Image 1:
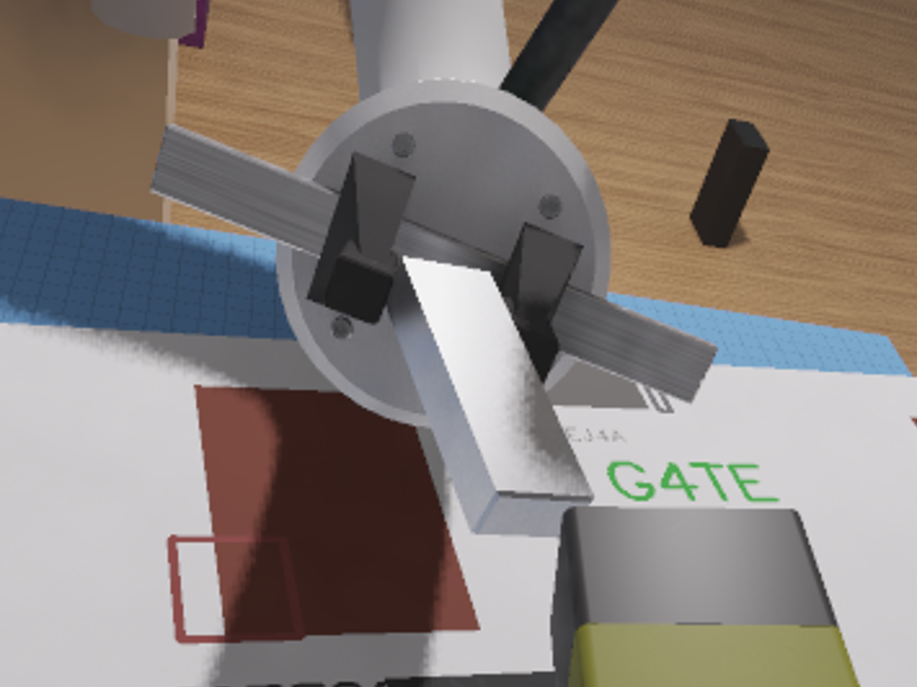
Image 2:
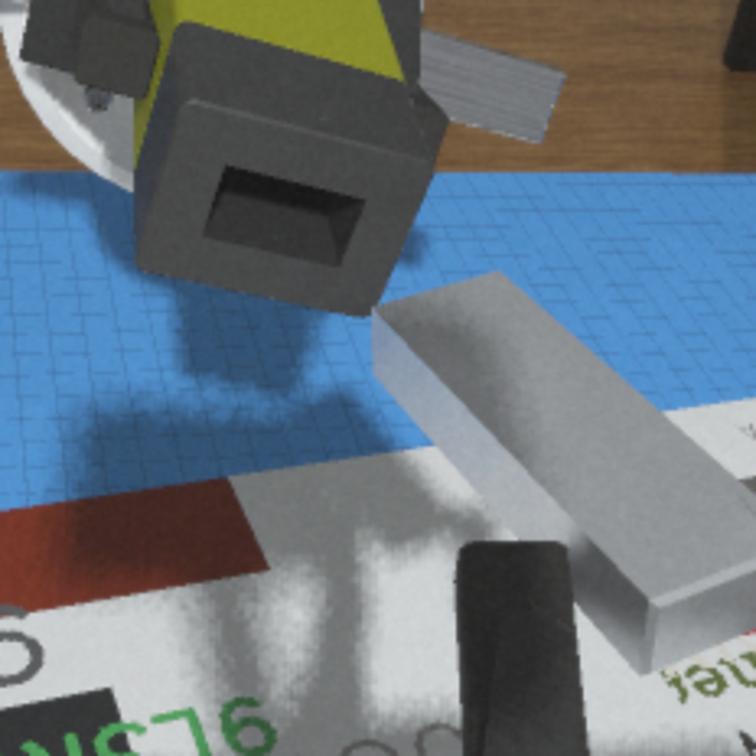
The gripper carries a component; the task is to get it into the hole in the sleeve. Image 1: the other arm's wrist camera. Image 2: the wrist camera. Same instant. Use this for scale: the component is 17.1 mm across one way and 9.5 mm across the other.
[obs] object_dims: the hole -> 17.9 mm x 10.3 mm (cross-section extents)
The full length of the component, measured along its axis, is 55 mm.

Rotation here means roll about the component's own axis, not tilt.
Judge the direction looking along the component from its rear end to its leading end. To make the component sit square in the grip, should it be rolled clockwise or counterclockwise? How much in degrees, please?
Clockwise, 2°
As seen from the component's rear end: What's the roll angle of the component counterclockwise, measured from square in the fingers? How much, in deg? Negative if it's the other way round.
2
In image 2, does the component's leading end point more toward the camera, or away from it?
Away
